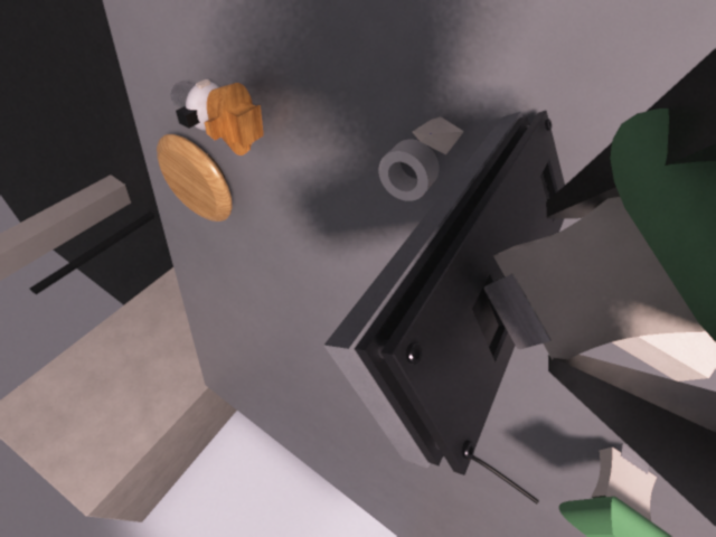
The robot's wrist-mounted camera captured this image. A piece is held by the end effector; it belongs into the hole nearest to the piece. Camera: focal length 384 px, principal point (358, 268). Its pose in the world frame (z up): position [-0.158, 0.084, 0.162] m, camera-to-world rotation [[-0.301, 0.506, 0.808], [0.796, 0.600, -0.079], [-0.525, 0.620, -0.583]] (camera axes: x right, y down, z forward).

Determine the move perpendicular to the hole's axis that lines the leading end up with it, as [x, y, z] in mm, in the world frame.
[0.1, 0.1, 3.9]
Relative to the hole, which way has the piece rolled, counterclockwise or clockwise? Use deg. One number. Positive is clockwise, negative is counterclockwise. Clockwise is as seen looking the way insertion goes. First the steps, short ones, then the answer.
Across its leading end, its midline runs from (495, 282) to (527, 339)
Matched to the hole, that would run from (490, 288) to (532, 332)
So it's rolled about 25° clockwise
Answer: 25
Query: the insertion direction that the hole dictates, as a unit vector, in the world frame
[0.79, -0.61, 0.00]
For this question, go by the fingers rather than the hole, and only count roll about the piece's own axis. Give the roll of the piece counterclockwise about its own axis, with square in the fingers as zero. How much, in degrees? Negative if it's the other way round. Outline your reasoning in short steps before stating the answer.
Across its leading end, its midline runs from (495, 282) to (527, 339)
Square in the fingers, that would run from (501, 281) to (521, 342)
So it's rolled about 18° counterclockwise
Answer: 18
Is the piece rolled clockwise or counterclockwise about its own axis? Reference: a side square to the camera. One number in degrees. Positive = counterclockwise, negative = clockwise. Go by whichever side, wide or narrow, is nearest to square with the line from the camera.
7
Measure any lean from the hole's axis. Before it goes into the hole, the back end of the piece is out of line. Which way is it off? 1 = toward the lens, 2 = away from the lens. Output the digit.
1
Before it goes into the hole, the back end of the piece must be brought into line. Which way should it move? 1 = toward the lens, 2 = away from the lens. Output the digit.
2
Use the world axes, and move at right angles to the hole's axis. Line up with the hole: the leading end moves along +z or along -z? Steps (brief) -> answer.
Move down in the image ≈ 2.9 mm, along [0.43, 0.57, 0.70]
Move farther from the camera ≈ -2.7 mm, along [0.43, 0.56, -0.71]
z: 2.9 × 0.7 + -2.7 × -0.71 = 3.9 mm
Answer: +z
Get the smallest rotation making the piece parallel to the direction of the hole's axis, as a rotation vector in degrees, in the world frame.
[2, 2, -24]
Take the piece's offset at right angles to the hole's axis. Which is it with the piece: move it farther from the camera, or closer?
Move it closer to the camera, 2.7 mm.
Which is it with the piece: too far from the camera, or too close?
Too far from the camera, 2.7 mm.
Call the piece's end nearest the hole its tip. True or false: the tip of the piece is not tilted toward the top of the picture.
True
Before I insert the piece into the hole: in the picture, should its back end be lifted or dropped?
Dropped
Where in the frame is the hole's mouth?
(492, 318)
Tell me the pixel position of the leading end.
(511, 310)
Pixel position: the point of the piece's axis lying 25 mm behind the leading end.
(580, 284)
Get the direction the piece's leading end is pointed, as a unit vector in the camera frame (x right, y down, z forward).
[-0.50, 0.39, 0.77]
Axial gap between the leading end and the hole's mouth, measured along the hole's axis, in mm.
5.4 mm
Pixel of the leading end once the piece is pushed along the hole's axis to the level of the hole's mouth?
(496, 310)
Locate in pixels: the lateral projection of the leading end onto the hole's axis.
(508, 319)
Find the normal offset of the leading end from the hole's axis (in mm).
3.9
